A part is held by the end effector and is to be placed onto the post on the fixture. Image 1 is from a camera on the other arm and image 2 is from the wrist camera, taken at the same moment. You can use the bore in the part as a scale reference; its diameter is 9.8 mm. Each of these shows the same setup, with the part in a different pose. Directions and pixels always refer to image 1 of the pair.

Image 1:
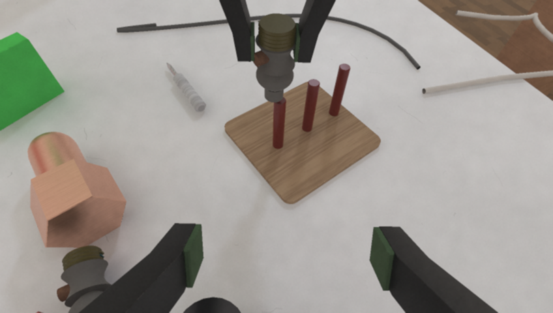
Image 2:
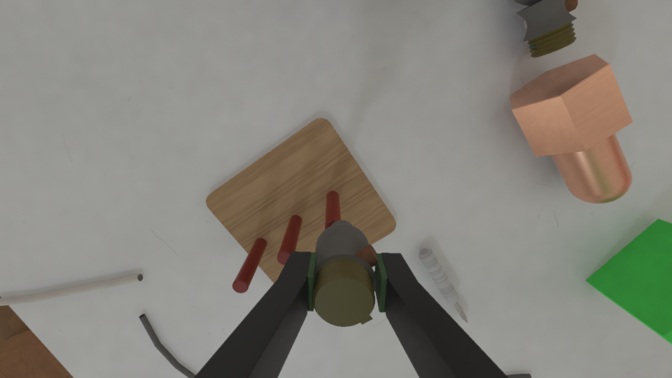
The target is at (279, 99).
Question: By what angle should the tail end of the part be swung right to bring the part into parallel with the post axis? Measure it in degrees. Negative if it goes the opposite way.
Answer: -1
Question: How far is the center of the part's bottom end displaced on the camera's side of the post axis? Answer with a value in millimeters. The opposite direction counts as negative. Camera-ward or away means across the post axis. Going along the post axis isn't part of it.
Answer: 0.4
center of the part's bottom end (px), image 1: (273, 96)
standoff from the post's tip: 3.8 mm

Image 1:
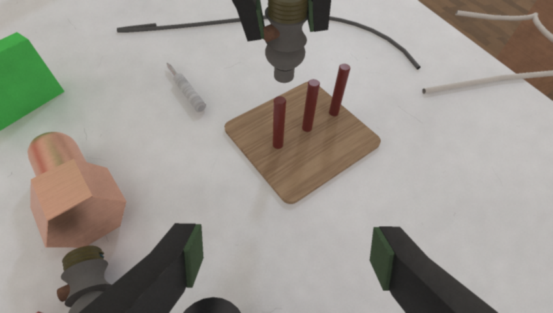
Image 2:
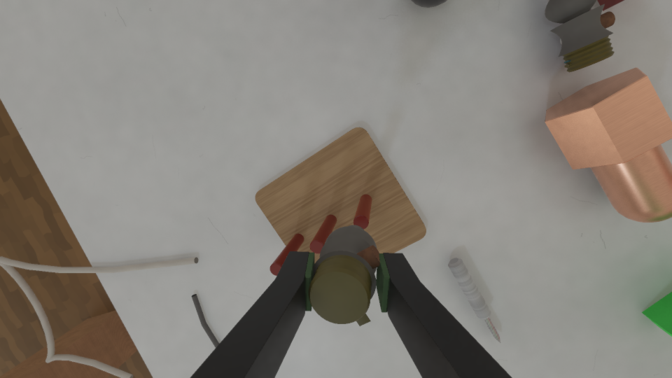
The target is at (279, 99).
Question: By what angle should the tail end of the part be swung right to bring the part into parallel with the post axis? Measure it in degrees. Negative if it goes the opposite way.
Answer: 0
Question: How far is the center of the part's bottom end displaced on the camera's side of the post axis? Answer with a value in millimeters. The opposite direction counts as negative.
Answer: -0.9
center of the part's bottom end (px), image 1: (283, 76)
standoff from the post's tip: 20.2 mm

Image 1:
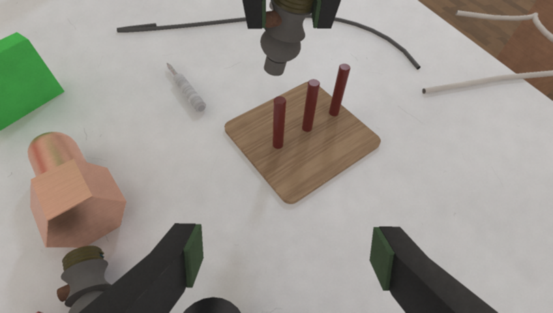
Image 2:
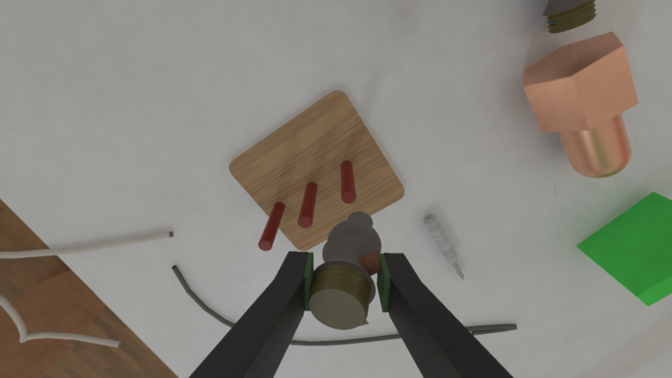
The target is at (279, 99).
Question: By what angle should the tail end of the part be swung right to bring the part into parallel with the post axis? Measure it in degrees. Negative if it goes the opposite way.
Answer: -12
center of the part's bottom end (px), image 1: (273, 69)
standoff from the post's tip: 26.3 mm

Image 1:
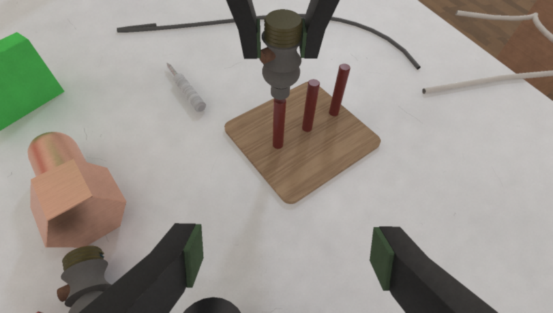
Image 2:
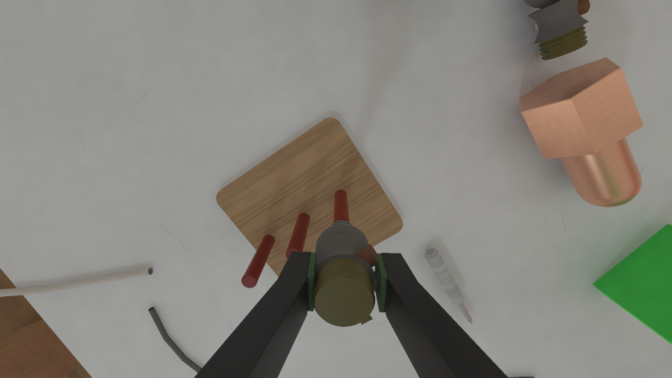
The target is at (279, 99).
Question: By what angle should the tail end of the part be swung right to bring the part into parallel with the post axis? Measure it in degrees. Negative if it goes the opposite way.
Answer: 0
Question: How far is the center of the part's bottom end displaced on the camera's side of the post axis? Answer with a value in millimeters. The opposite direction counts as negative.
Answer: 0.0
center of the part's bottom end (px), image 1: (280, 93)
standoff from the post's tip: 6.2 mm

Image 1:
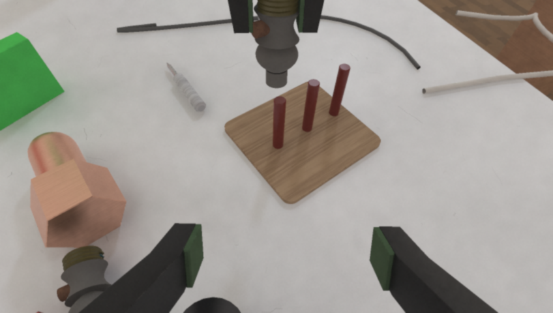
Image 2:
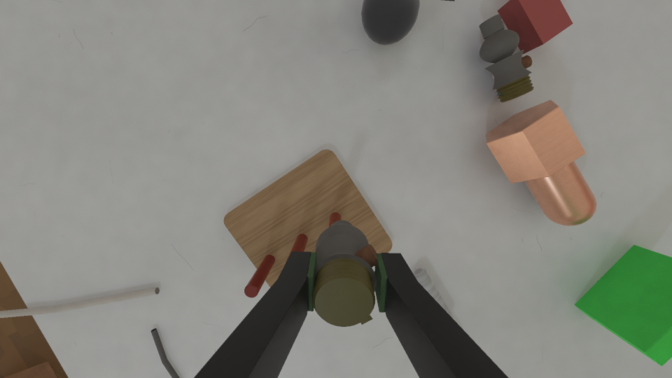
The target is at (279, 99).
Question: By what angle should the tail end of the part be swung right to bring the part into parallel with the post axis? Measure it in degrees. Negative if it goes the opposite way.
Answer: 1
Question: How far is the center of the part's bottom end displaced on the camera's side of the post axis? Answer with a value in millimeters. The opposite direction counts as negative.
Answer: 12.8
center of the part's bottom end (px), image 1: (276, 82)
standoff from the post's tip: 26.8 mm

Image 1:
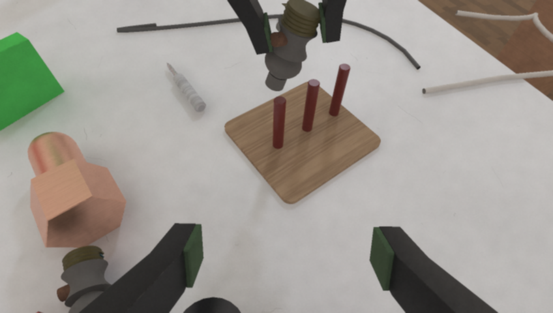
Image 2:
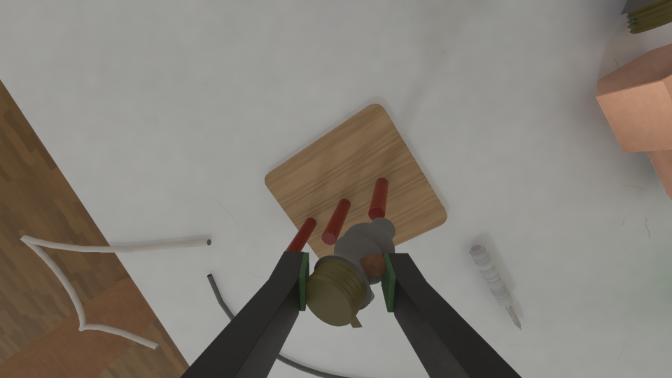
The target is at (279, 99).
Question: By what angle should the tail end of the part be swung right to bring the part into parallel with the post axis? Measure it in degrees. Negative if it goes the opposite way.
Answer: -17
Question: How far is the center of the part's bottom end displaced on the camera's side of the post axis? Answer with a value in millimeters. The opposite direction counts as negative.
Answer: -1.8
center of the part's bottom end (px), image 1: (274, 85)
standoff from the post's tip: 11.8 mm
